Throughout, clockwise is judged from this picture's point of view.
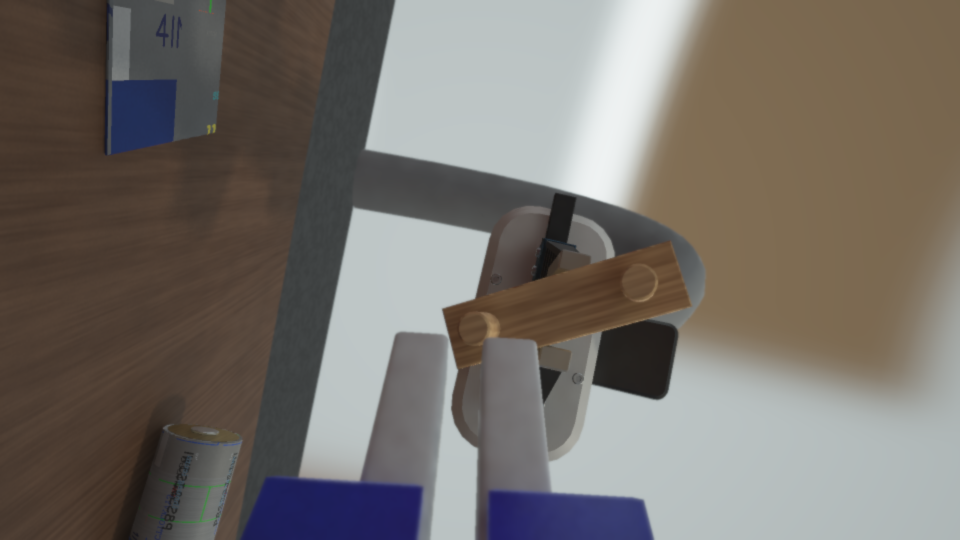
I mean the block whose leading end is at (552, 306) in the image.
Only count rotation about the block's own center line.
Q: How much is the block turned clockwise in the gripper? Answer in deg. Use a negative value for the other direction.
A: -27
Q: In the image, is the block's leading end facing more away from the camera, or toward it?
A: Toward
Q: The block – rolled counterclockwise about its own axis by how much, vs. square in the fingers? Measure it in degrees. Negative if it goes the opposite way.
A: 27
